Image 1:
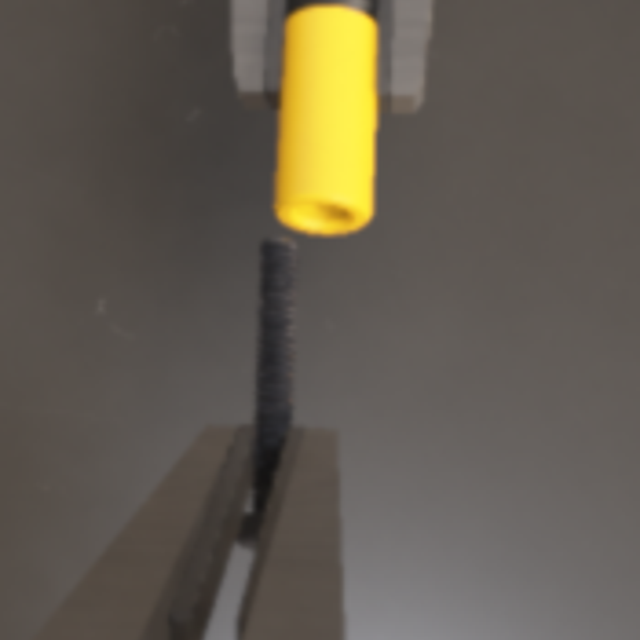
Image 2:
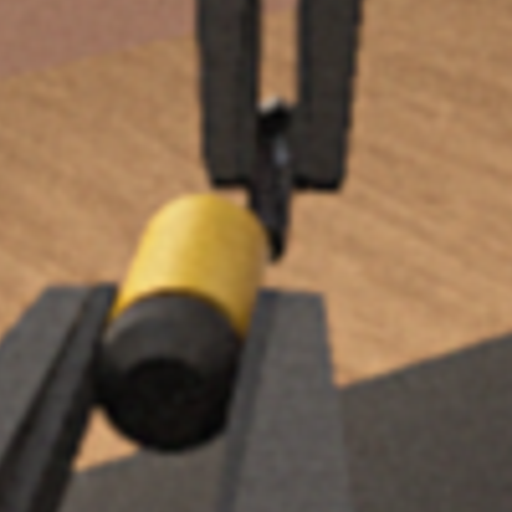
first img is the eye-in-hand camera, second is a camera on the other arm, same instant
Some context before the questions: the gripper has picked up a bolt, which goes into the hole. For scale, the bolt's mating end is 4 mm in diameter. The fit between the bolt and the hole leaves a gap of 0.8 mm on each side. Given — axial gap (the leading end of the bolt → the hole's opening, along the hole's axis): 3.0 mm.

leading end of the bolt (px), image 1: (279,244)
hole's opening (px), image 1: (322,216)
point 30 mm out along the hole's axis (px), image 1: (308,507)
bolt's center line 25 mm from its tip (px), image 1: (271,485)
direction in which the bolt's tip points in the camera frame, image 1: [0.01, -0.97, 0.25]
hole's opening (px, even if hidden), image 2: (206,253)
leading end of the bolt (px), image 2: (263,245)
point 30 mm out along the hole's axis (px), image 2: (237,147)
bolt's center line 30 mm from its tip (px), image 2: (277,134)
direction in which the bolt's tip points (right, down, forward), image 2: [0.00, 0.40, -0.92]
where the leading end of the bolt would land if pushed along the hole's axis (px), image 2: (261,257)
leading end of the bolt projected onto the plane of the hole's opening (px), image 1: (281,216)

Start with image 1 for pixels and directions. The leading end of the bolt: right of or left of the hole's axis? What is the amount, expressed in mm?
left, 4.2 mm

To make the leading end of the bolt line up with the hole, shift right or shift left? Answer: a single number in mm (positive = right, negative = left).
4.2

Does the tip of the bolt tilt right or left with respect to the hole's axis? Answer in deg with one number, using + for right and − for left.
-1
